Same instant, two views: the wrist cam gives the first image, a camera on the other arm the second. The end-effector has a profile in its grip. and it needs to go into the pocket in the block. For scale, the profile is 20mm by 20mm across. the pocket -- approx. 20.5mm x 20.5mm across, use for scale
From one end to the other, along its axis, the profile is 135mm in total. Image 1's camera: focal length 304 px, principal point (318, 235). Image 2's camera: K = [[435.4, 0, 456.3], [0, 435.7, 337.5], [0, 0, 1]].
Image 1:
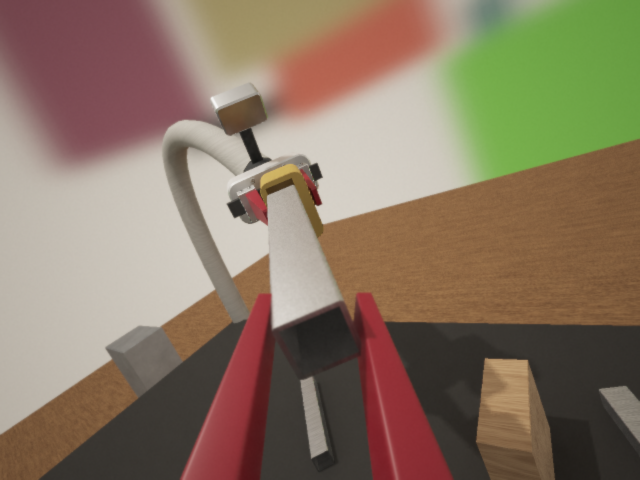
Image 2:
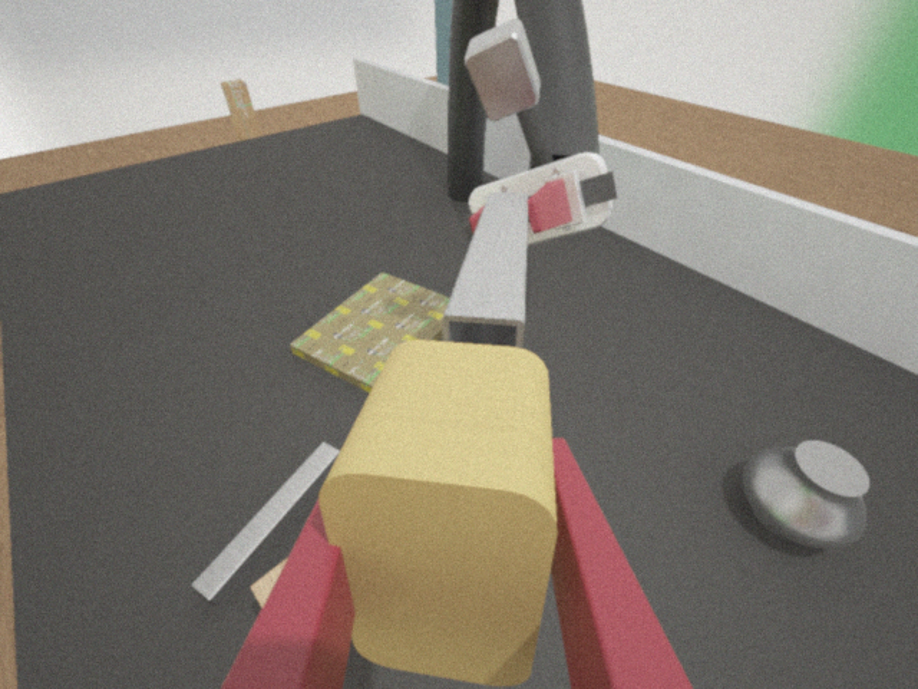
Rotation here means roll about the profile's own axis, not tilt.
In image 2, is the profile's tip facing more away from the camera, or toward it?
Toward
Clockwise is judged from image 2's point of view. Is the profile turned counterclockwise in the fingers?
No
